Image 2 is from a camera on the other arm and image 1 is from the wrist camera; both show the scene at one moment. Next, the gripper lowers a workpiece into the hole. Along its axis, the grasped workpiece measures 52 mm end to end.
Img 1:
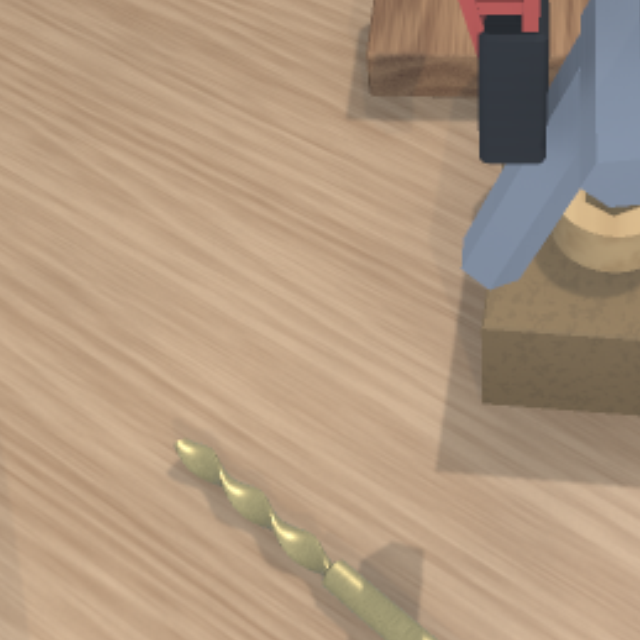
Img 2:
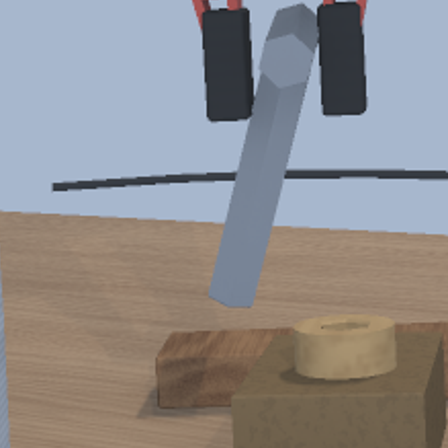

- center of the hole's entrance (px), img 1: (614, 189)
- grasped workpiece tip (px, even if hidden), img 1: (489, 261)
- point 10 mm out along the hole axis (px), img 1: (618, 141)
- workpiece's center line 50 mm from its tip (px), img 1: (631, 31)
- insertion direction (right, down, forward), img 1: [-0.01, 0.75, 0.66]
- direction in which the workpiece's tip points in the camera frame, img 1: [-0.30, 0.57, 0.76]
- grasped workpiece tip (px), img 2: (230, 298)
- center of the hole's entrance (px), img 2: (343, 324)
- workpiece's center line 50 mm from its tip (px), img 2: (297, 22)
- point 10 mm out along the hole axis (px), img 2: (341, 270)
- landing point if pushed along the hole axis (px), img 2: (234, 354)
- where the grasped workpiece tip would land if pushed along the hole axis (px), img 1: (490, 307)
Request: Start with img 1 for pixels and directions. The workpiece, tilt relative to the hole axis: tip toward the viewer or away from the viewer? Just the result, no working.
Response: away
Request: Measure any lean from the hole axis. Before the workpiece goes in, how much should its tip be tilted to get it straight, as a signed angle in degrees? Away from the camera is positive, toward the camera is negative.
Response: -10°
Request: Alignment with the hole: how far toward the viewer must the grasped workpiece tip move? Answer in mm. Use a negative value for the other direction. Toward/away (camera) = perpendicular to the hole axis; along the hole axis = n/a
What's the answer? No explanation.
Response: -23.2
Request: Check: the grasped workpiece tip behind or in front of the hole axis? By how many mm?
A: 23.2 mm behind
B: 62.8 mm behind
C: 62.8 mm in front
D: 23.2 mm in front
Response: D
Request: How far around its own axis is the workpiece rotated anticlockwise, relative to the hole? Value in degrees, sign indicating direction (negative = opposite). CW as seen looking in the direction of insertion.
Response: +4
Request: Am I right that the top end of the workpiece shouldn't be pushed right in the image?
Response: Yes
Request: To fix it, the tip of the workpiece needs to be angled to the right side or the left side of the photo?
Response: It needs to be angled to the right side.
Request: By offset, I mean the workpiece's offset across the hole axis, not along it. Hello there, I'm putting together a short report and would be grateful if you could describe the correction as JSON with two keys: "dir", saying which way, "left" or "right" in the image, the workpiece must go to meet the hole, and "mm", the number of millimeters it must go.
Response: {"dir": "right", "mm": 16.9}
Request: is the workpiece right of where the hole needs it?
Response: no
